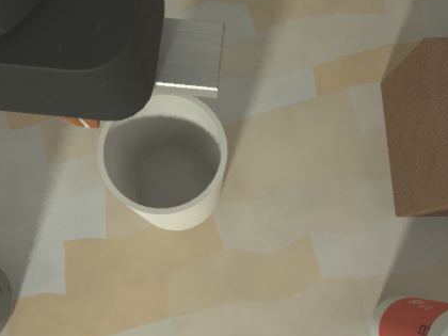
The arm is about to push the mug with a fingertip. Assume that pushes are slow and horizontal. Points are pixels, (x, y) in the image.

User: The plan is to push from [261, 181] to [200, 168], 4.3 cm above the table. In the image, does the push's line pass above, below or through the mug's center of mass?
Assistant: Through it

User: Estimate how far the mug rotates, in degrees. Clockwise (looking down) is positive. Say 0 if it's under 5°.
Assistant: 0
